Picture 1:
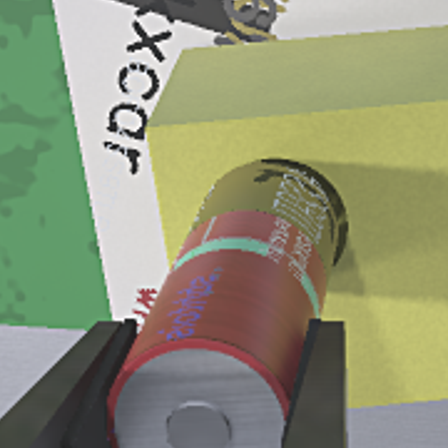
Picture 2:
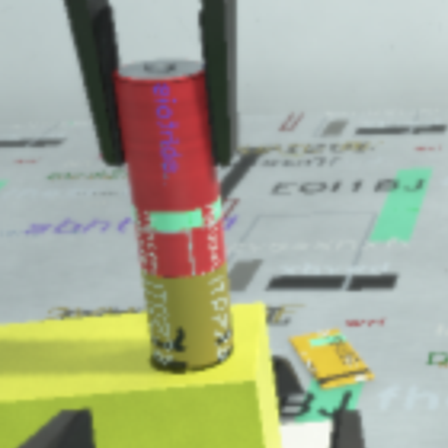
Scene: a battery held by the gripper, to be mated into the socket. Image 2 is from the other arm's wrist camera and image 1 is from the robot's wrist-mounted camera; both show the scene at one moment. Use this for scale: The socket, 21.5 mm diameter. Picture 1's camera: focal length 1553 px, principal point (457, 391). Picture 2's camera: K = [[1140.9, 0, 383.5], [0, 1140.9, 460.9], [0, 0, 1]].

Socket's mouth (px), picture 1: (277, 226)
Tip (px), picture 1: (269, 227)
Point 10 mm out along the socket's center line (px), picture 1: (273, 249)
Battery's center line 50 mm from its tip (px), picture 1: (224, 356)
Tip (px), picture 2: (193, 349)
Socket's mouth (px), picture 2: (190, 355)
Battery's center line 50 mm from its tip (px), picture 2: (171, 156)
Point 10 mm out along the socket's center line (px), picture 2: (184, 319)
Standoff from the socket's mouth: 2 mm
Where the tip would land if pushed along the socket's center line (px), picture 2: (194, 355)
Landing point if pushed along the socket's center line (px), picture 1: (270, 223)
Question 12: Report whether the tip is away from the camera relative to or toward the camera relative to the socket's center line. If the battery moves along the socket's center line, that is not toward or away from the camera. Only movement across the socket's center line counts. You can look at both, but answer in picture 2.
Toward
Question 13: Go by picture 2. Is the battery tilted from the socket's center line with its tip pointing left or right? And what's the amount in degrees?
Left, 3°
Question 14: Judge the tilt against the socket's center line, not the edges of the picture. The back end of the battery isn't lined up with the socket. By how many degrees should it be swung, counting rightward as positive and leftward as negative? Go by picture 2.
-3°
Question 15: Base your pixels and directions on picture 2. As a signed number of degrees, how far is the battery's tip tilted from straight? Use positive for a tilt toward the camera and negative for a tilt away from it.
-2°
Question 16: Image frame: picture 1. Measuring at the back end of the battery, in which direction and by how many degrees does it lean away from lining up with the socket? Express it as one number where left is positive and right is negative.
+3°
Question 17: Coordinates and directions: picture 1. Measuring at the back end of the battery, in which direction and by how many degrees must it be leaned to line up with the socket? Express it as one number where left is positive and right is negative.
-3°
